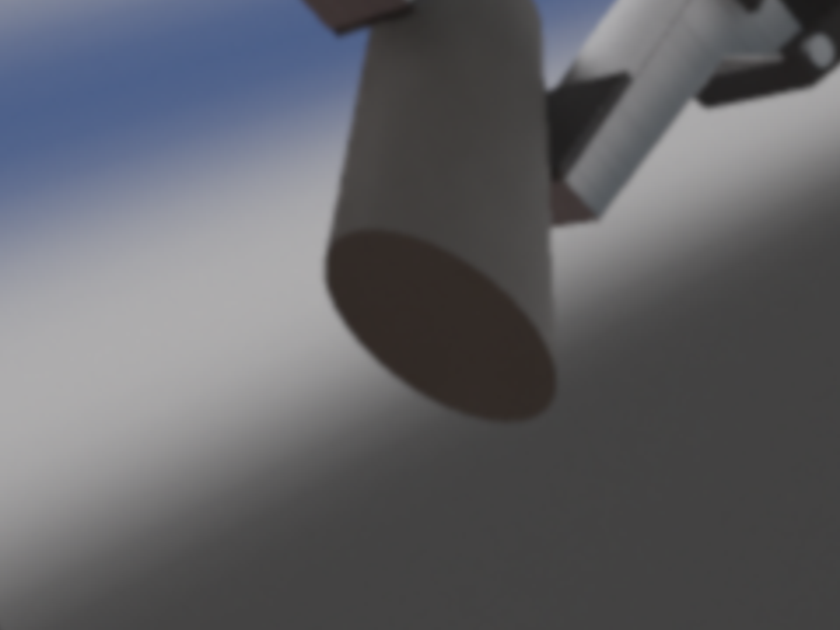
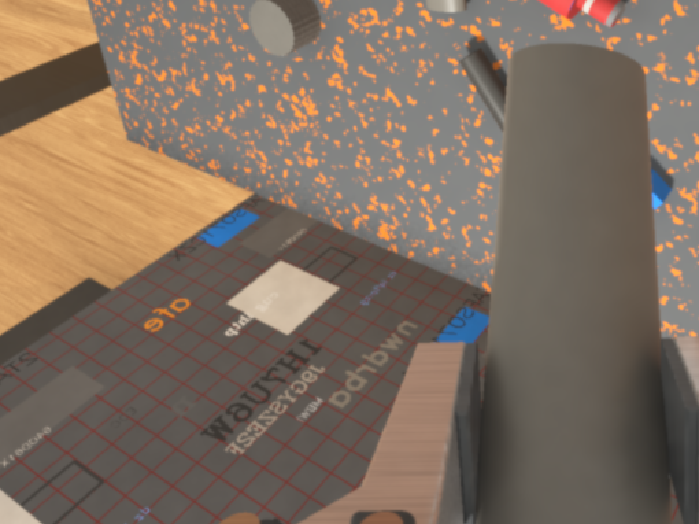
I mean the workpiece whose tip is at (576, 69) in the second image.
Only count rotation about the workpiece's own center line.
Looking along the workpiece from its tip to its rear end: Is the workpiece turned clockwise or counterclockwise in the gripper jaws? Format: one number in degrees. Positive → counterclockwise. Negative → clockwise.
11
